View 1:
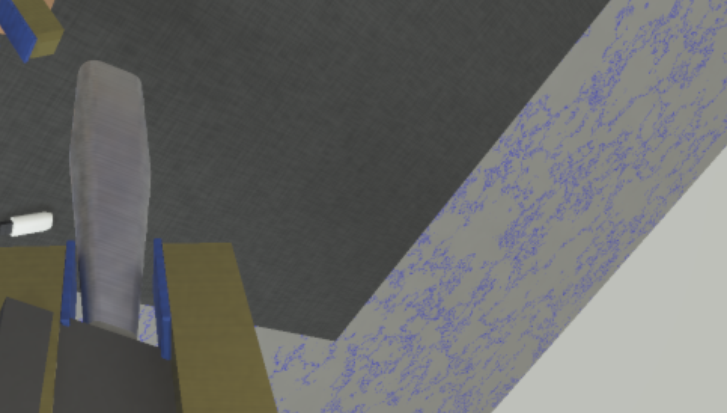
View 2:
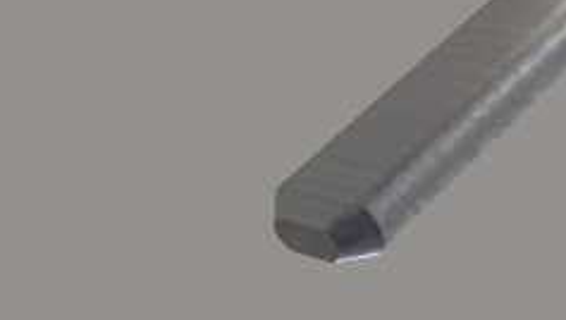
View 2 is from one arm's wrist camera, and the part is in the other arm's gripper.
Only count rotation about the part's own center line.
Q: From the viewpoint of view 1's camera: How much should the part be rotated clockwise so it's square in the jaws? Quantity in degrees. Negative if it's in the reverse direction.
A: -24

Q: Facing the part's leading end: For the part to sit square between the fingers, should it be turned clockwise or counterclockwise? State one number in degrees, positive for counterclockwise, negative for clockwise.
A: -24

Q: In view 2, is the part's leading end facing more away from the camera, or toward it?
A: Toward
